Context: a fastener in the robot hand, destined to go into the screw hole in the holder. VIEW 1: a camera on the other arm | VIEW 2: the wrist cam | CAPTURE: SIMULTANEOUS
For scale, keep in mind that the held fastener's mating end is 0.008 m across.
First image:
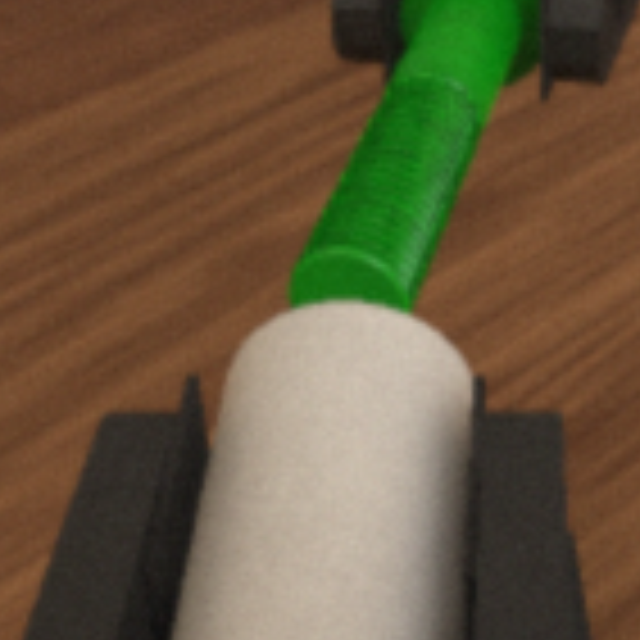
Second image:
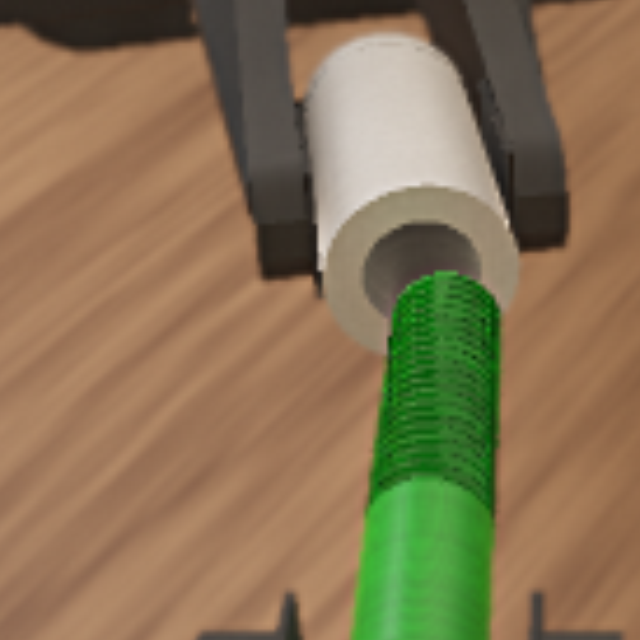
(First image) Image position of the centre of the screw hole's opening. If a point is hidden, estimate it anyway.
(351, 404)
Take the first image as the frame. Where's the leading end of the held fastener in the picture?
(346, 303)
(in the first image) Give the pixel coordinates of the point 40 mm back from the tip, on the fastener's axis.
(473, 27)
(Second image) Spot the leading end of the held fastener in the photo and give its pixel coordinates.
(447, 318)
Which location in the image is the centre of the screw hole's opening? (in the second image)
(421, 274)
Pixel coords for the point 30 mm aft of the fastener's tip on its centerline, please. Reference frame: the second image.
(424, 595)
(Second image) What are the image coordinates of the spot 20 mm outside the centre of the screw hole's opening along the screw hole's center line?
(454, 418)
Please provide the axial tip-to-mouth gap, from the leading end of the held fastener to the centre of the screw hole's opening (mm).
9 mm
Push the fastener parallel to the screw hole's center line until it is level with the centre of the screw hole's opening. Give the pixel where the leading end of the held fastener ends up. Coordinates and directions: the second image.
(433, 262)
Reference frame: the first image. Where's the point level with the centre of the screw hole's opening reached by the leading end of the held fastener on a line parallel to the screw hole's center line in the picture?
(334, 392)
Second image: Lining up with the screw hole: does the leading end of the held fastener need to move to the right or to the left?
Left
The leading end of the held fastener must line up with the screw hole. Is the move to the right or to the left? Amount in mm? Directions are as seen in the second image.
Left, 1 mm
